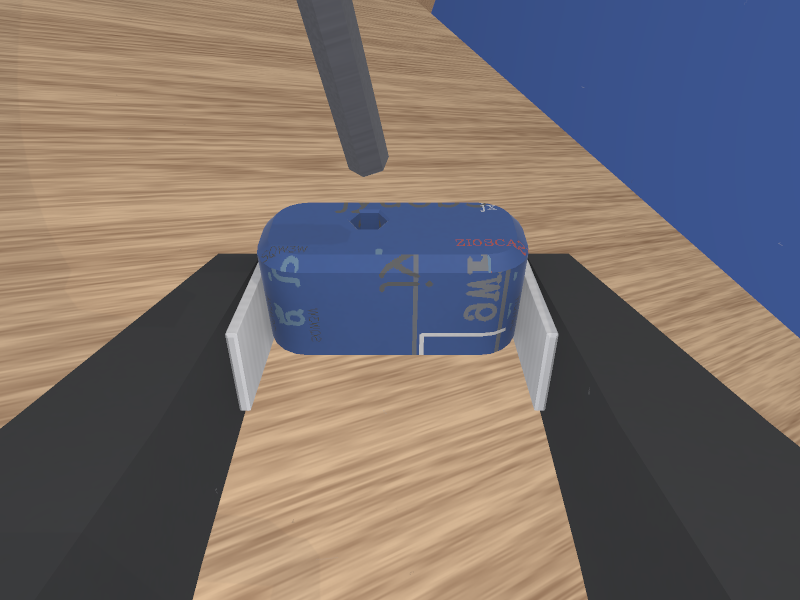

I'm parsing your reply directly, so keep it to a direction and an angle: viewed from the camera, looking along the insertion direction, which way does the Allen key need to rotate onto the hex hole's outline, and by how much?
clockwise 14.1°

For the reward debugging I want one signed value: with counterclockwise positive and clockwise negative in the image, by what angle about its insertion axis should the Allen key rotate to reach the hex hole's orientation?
-14.1°

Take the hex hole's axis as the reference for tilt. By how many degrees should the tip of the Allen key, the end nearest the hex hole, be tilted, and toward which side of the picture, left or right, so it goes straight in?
10.7° to the left

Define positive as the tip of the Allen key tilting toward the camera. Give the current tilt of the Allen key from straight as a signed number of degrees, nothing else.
-12.4

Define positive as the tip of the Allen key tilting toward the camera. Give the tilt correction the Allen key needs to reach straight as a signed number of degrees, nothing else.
12.4

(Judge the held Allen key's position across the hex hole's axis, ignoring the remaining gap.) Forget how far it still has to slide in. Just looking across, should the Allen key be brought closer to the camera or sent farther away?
farther away
